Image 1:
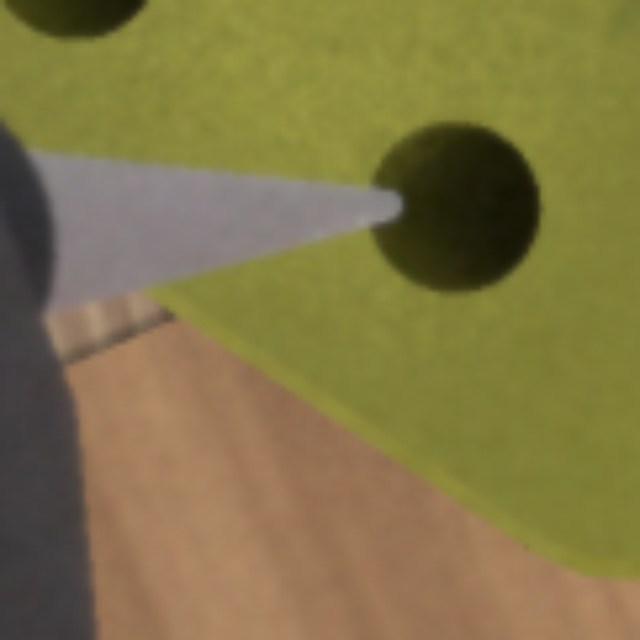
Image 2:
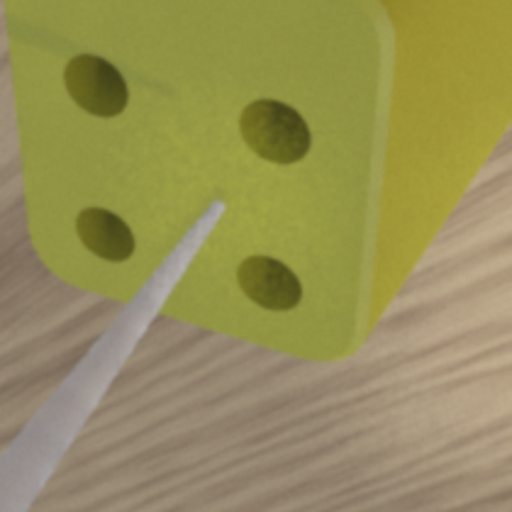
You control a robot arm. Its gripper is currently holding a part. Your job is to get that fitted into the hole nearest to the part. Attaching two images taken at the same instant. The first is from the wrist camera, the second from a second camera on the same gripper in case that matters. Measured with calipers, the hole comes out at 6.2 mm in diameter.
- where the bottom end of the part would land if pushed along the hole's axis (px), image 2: (274, 131)
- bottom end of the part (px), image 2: (218, 206)
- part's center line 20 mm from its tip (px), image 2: (93, 375)
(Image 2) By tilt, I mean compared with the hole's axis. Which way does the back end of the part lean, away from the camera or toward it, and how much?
Toward the camera, 1.8 degrees.
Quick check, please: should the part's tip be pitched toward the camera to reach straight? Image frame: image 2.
Yes
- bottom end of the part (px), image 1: (386, 205)
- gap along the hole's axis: 9 mm
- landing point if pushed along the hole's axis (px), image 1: (455, 207)
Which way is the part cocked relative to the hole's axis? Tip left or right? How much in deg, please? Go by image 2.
0.0°
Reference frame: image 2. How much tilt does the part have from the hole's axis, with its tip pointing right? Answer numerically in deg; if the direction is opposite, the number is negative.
0.0
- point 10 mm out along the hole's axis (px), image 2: (214, 212)
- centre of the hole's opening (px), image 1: (454, 207)
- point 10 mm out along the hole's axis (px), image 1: (379, 205)
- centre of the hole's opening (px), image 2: (274, 132)
